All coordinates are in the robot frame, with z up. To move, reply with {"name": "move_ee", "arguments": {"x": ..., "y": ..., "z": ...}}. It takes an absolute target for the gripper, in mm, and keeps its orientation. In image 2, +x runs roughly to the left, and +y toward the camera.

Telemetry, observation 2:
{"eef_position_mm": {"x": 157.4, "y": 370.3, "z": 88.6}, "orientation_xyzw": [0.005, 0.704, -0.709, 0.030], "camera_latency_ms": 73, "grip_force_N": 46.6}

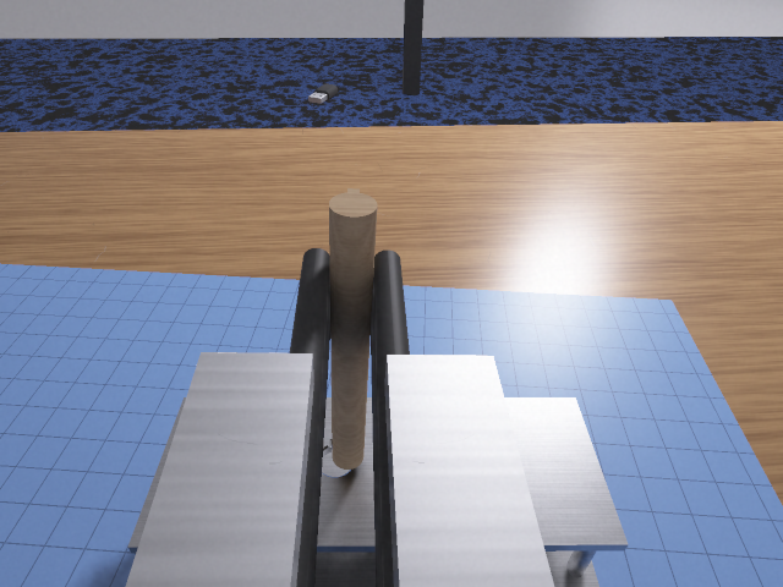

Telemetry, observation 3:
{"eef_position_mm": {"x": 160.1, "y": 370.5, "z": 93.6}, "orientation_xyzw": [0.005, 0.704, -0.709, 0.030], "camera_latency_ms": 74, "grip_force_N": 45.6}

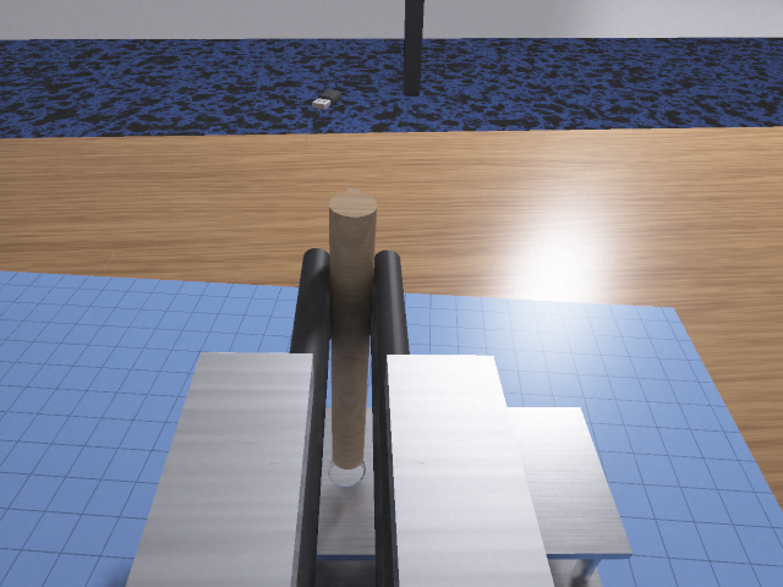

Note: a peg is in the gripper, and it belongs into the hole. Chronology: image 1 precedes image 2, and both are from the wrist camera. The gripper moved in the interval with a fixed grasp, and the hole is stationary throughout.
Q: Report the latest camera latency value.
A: 74 ms

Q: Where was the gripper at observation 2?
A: {"x": 157.4, "y": 370.3, "z": 88.6}
